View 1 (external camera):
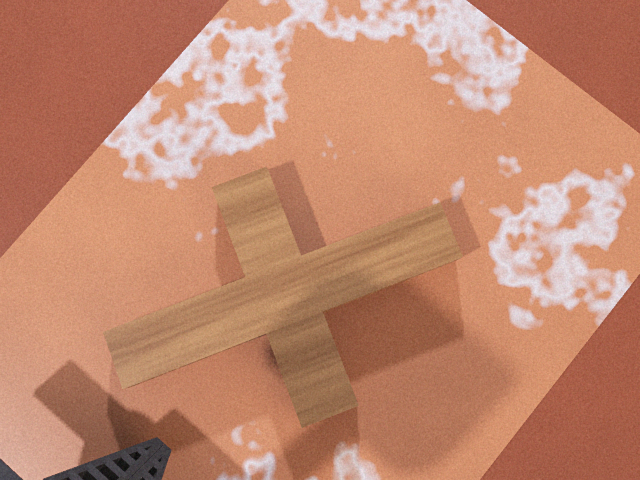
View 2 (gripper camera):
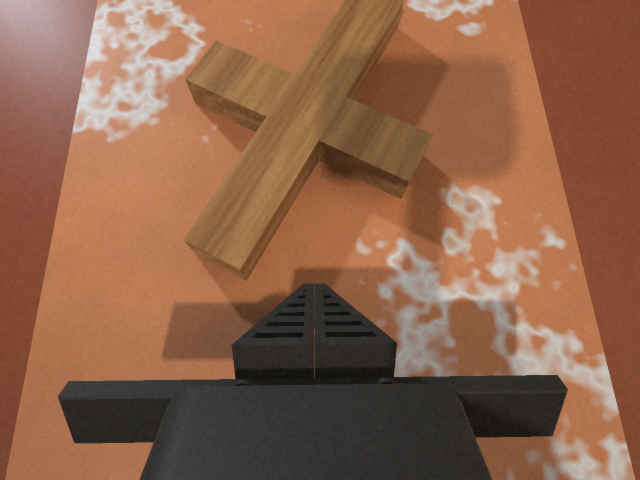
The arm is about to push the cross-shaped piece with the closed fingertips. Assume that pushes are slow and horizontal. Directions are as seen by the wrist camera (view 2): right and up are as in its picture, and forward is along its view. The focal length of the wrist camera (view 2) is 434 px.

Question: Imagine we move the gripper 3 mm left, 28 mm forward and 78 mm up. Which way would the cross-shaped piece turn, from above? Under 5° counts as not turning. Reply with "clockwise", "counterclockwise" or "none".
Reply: none
